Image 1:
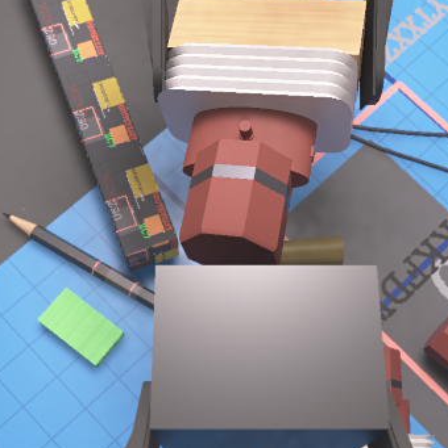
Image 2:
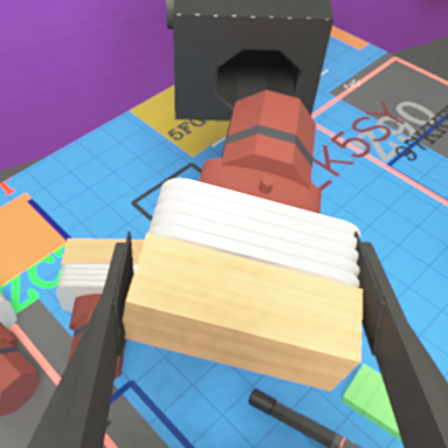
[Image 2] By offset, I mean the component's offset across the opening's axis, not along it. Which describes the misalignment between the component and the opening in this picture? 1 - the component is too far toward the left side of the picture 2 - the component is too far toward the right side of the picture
2
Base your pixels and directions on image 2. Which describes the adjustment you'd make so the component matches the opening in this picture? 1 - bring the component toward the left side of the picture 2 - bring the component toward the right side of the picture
1
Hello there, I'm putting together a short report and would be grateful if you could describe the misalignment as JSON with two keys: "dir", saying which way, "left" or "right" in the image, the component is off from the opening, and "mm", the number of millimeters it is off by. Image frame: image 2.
{"dir": "right", "mm": 4.0}
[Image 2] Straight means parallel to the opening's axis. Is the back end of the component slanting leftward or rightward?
It slants leftward.
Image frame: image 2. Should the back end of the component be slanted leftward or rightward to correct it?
It should be slanted rightward.
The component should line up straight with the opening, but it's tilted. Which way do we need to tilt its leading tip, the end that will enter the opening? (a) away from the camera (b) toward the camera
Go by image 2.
b
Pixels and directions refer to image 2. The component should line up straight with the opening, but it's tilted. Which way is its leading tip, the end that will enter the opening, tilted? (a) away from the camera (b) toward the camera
a
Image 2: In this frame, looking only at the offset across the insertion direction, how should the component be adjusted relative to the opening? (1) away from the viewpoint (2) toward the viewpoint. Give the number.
2
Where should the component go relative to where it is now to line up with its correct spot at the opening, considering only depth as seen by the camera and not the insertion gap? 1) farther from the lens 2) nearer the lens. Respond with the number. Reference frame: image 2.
2
